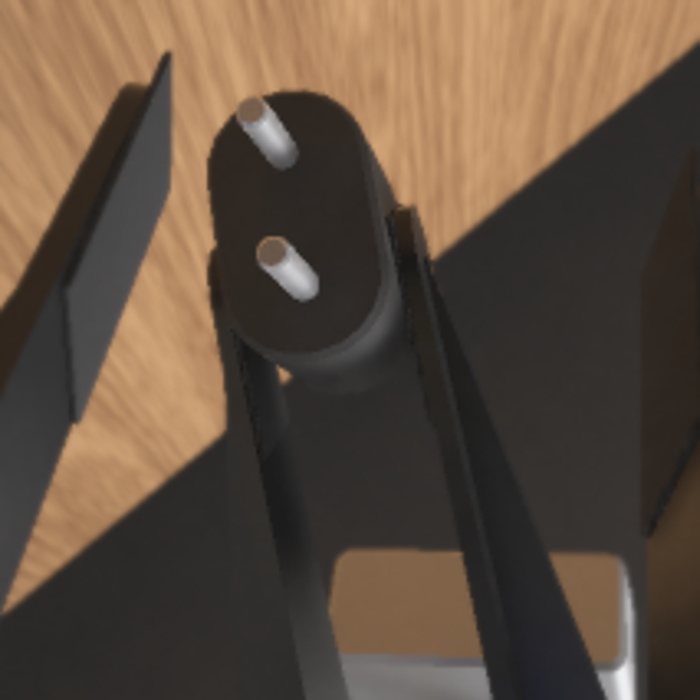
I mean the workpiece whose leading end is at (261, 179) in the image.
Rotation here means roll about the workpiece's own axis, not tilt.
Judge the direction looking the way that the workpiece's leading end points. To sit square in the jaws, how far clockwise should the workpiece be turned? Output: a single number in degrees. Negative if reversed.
-1.0
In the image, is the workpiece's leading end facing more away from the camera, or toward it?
Toward
